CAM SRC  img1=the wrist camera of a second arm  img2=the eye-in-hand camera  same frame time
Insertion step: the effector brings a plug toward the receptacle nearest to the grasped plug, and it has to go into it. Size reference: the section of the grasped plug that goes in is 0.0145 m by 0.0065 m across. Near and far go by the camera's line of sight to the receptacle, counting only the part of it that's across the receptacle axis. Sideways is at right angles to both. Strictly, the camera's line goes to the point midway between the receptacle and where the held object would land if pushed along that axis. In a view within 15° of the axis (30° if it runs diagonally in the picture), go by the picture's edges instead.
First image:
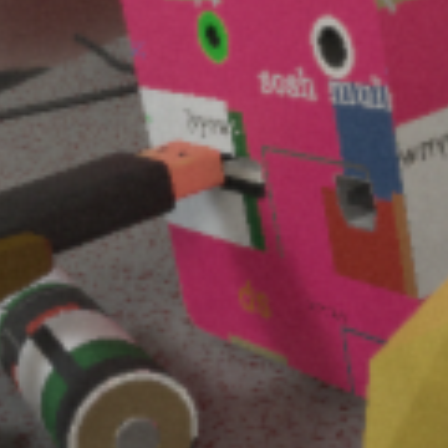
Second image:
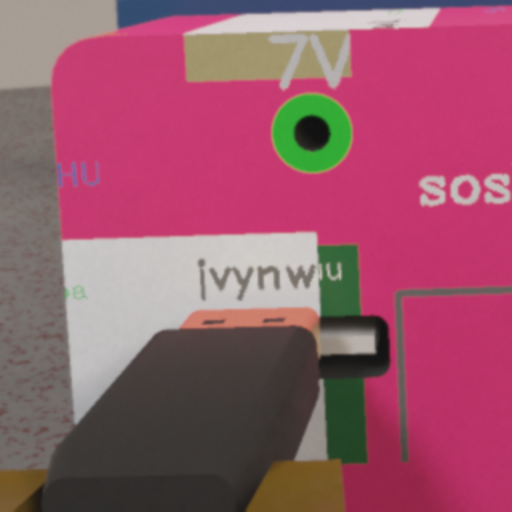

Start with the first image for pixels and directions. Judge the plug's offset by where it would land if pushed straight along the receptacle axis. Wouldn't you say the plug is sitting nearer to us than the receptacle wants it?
No
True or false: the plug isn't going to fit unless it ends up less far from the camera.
True
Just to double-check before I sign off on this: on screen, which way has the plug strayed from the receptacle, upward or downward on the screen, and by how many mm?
Upward, 4.5 mm
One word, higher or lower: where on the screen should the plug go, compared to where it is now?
lower
